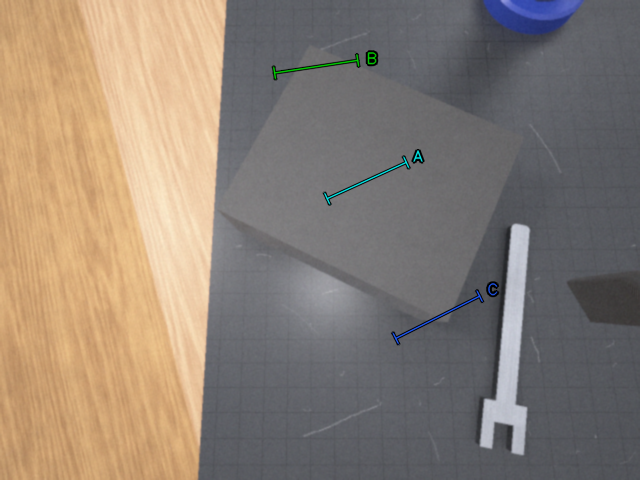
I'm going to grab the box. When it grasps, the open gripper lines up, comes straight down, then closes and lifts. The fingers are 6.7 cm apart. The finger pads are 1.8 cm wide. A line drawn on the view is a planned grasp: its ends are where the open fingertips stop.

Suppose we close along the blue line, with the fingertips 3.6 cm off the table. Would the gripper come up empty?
Yes
